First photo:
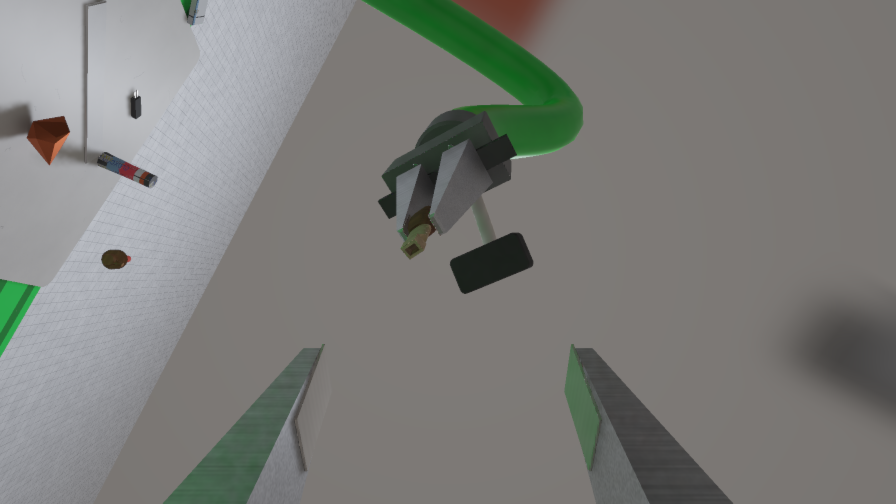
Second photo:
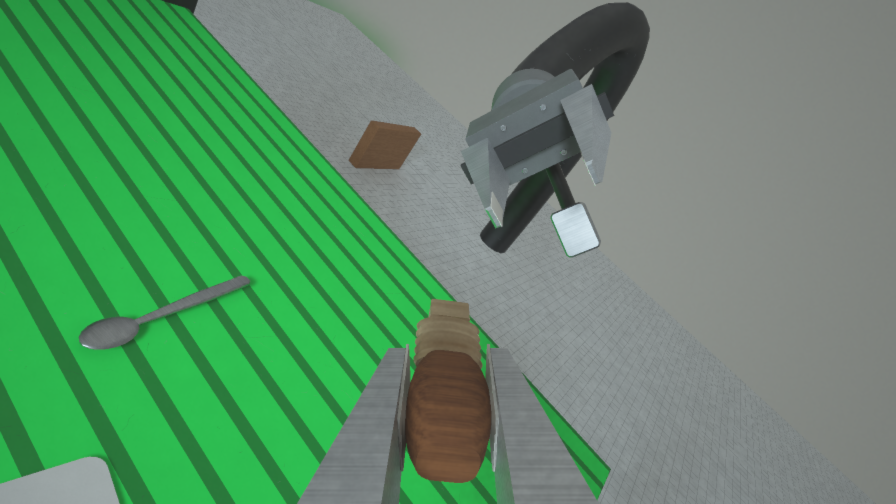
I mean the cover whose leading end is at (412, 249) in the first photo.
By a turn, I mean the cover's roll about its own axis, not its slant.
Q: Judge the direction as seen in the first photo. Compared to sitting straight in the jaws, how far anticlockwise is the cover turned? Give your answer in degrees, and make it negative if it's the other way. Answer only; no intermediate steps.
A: 8
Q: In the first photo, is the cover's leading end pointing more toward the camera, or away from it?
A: toward
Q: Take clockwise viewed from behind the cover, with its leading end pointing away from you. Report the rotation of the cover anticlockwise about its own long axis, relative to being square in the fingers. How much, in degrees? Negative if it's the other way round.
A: -8
